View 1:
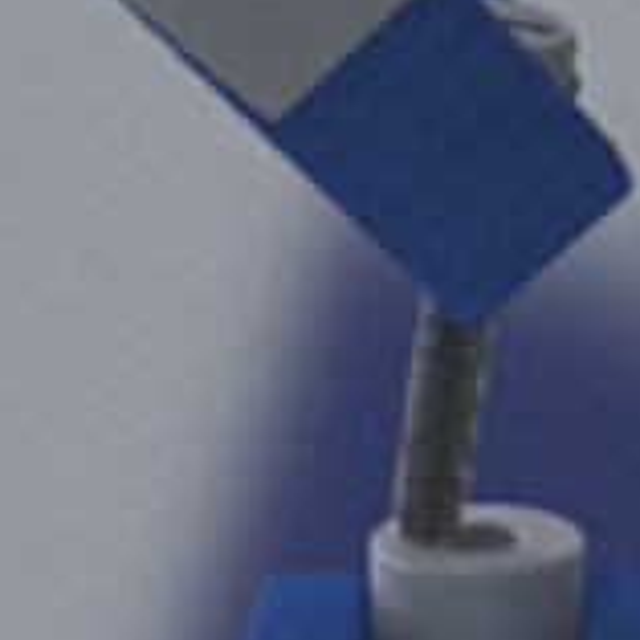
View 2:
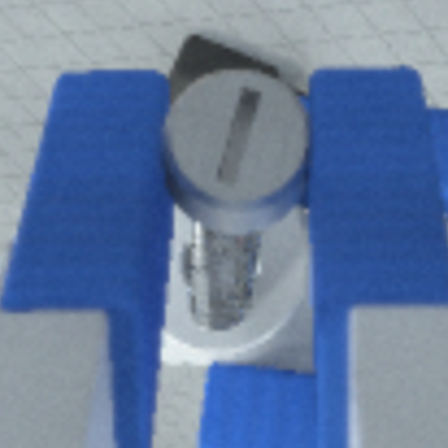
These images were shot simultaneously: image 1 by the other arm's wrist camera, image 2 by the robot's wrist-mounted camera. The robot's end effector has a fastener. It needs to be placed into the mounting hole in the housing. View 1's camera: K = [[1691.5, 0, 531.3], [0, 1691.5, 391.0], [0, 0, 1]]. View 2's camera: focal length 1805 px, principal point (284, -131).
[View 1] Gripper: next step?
Swing the fastener's rear end 8 deg to the left and 18 deg further from the camera, pivoting on its leading end. Move the fastener 4.4 mm to the right and 0.6 mm further from the camera. Then slide it straight in.
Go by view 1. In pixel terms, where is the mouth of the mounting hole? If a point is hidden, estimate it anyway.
(477, 536)
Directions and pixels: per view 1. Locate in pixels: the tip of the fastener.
(425, 528)
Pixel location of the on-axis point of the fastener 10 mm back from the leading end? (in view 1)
(439, 429)
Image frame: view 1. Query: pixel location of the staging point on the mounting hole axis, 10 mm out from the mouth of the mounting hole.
(477, 422)
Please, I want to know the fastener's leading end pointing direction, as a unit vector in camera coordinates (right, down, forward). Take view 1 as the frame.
[-0.15, 0.84, 0.51]
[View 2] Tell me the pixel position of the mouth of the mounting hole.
(220, 259)
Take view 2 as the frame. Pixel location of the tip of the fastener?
(218, 304)
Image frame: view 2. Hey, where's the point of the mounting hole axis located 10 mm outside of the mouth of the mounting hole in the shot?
(189, 238)
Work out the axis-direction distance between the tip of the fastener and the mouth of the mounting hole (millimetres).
1.0 mm
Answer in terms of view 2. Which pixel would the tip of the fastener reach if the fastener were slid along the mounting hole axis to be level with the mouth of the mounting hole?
(221, 305)
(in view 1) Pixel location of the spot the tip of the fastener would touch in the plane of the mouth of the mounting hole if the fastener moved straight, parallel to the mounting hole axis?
(425, 539)
